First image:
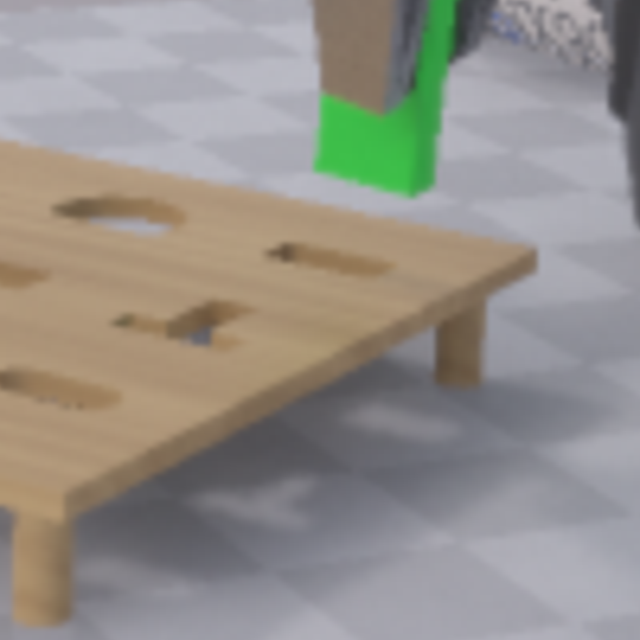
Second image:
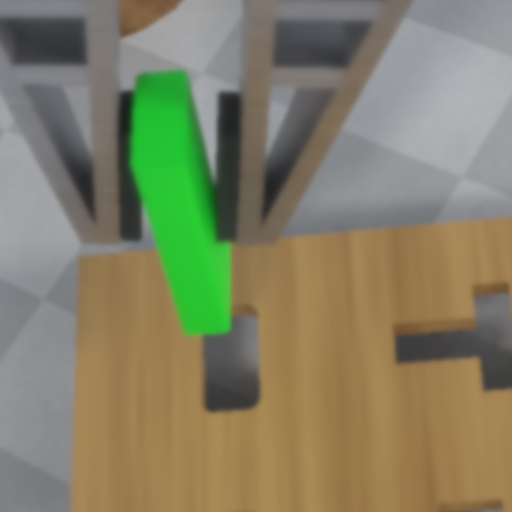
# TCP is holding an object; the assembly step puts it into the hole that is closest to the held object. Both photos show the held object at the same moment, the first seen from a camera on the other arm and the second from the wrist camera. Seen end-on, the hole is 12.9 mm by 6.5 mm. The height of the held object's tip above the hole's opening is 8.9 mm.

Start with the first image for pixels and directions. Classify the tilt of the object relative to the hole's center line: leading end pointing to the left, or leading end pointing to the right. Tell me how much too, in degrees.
3° left
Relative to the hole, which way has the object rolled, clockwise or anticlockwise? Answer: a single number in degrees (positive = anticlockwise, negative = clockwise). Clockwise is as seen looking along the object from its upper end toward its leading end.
-1
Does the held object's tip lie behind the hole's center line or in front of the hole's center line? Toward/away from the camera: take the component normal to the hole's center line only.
in front
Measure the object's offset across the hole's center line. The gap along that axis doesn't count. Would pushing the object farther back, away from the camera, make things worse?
No
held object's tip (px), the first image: (373, 179)
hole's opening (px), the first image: (329, 260)
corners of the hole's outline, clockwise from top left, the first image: (257, 255), (290, 241), (402, 264), (370, 280)
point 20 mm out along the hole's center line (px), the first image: (339, 65)
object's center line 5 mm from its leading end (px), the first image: (378, 130)
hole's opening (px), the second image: (229, 357)
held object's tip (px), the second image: (206, 287)
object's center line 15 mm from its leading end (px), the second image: (184, 205)
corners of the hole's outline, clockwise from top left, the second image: (199, 308), (257, 303), (260, 408), (200, 413)
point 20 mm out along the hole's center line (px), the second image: (200, 265)
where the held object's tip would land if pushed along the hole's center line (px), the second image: (219, 327)
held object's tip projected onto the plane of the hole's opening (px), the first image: (368, 264)
